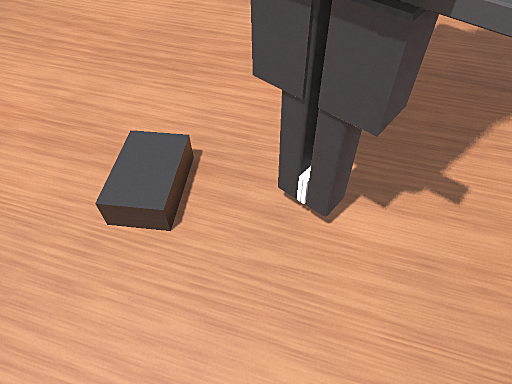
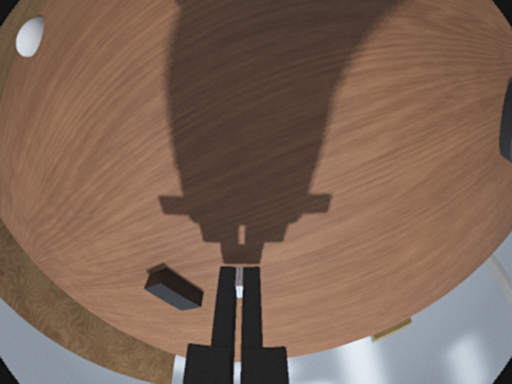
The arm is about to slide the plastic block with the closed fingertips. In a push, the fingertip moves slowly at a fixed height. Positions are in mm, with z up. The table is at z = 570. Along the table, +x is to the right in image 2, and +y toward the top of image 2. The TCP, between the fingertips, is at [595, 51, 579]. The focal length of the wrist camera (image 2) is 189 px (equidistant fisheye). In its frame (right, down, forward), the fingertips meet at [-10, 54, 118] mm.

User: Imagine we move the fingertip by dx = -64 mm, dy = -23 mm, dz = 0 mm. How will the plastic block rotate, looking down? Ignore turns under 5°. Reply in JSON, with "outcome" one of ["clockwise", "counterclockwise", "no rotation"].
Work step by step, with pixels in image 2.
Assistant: The push goes from [240, 272] to [165, 282].
In image 2, it goes mostly left.
The center of mass is at [174, 291].
The push's line passes above the center of mass.
Pushing left, above the center of mass, turns it counterclockwise.
Answer: {"outcome": "counterclockwise"}

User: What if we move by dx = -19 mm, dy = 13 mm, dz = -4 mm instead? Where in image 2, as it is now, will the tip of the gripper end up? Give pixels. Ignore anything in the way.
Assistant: [210, 255]
